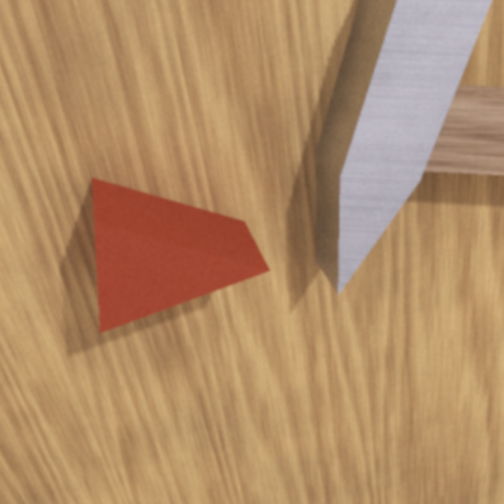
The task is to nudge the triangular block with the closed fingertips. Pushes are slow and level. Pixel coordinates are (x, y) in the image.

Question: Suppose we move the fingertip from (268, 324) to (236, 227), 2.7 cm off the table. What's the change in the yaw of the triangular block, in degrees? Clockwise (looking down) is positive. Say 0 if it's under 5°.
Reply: -33
